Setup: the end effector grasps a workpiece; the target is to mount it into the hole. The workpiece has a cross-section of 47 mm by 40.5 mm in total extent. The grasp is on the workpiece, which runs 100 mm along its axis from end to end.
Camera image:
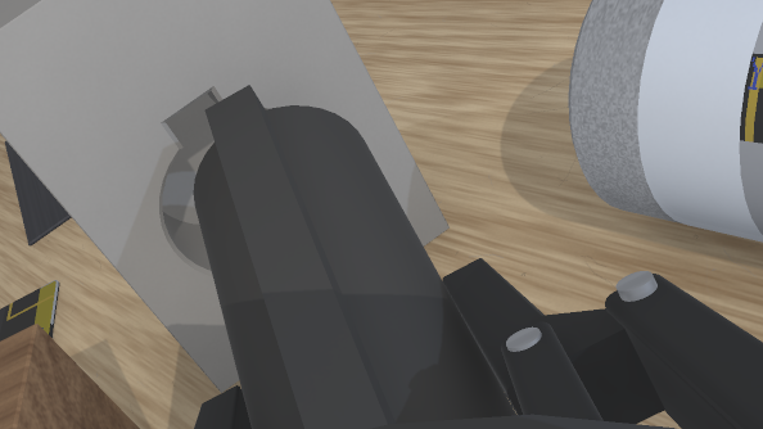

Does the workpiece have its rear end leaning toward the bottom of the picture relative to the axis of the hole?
Yes
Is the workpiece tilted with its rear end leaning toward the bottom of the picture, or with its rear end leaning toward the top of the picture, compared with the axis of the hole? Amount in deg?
Down, 12 degrees
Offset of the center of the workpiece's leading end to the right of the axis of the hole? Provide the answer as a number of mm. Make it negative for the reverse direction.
3.7
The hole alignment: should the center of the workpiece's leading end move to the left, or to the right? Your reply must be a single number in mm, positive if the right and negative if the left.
-3.7
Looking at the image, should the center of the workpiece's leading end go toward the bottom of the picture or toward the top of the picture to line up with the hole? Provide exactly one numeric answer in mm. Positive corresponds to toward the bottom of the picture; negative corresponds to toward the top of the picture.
8.4
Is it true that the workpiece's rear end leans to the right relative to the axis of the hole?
No
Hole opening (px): x=250, y=197
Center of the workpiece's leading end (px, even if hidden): x=282, y=181
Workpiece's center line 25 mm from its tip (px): x=311, y=252
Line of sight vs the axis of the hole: 30 degrees
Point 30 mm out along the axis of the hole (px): x=296, y=254
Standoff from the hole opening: 12.0 mm
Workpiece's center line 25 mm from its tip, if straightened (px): x=326, y=229
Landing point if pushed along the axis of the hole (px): x=265, y=162
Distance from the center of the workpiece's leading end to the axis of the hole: 9.2 mm
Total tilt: 14 degrees
